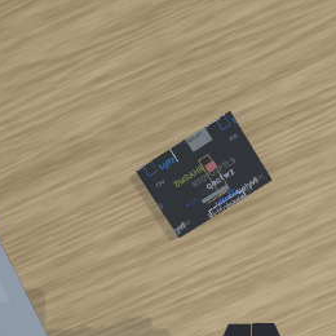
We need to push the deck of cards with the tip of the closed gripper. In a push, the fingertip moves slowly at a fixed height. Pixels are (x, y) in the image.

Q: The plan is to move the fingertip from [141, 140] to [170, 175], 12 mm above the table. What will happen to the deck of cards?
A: It slides, and turns counterclockwise by about 25° (seen from above).
